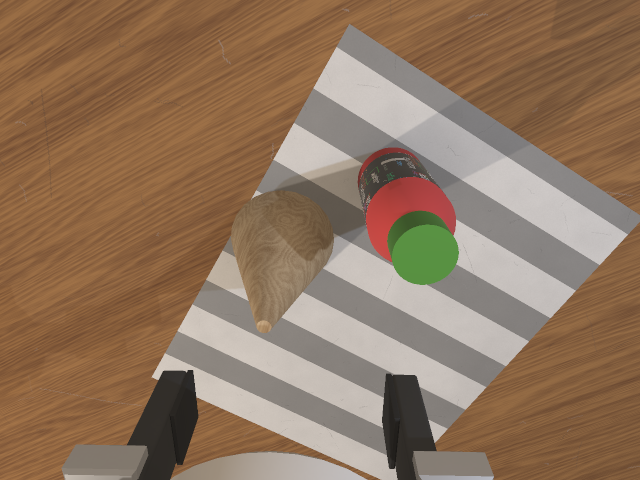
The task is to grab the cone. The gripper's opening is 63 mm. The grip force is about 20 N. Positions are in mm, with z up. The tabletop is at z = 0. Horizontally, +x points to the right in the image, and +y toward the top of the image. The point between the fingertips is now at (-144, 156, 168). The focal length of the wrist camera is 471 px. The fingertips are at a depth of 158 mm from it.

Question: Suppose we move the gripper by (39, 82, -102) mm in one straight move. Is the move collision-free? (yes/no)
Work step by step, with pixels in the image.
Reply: Path of the gripper's tip: (289, 395) to (385, 103)
Height above the table: 168 mm to 66 mm
After 74 mm, a finger hits the bottle at (426, 224).
Answer: no
